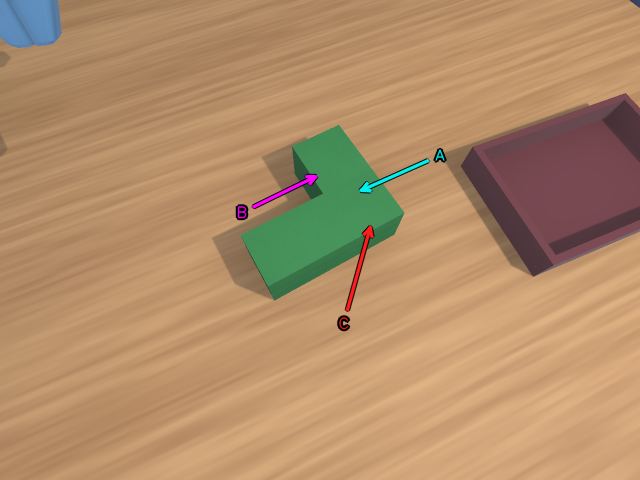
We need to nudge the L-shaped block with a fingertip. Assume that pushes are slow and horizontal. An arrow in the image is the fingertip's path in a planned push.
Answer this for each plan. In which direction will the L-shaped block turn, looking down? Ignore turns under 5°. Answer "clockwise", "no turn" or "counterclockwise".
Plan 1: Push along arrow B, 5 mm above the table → clockwise
